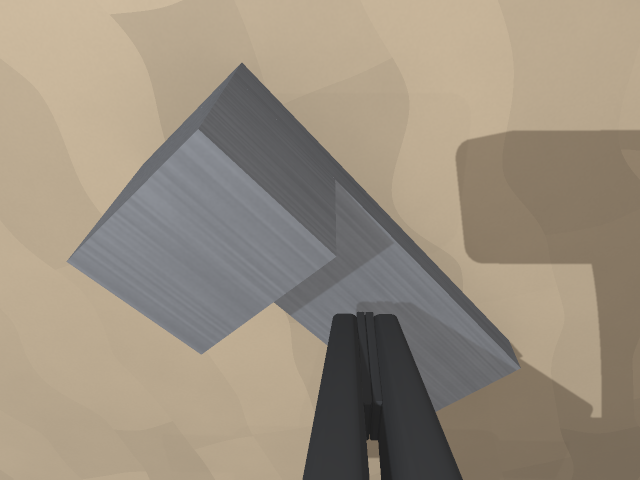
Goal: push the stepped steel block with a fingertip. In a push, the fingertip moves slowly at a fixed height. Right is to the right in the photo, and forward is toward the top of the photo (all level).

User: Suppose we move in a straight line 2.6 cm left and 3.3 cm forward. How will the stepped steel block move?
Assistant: It slides along with almost no turn.

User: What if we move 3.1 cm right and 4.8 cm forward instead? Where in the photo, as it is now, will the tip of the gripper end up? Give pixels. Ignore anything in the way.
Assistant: (523, 162)
